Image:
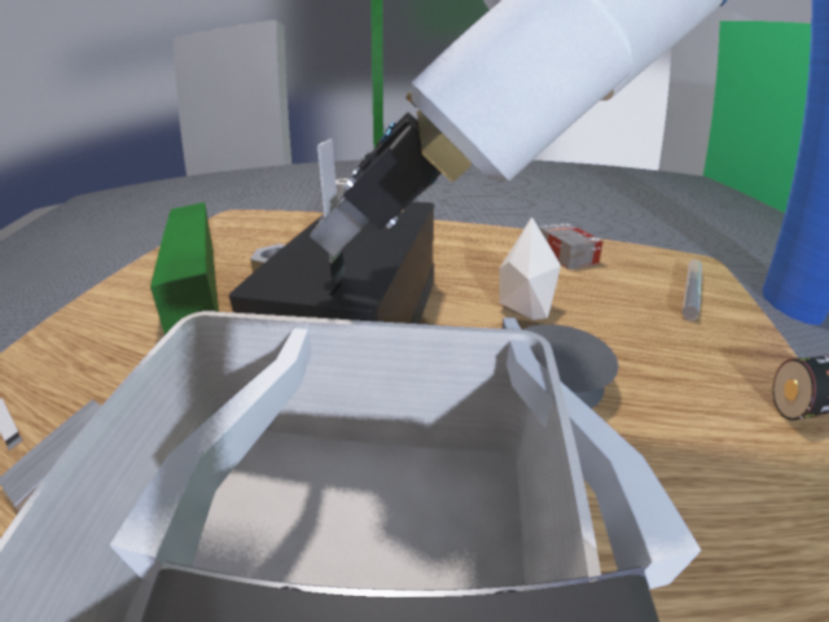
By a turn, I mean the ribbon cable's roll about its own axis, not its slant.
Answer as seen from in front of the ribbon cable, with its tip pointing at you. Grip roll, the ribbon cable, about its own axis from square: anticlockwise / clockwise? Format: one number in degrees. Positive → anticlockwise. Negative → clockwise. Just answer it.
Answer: 16
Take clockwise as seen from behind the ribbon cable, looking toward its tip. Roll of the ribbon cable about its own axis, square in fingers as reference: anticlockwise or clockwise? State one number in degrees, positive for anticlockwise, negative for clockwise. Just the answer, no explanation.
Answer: -16
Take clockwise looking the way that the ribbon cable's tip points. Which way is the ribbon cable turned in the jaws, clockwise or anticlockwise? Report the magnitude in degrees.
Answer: clockwise, 16 deg
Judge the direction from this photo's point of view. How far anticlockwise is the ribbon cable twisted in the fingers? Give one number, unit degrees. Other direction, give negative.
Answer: -16
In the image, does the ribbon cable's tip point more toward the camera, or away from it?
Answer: away
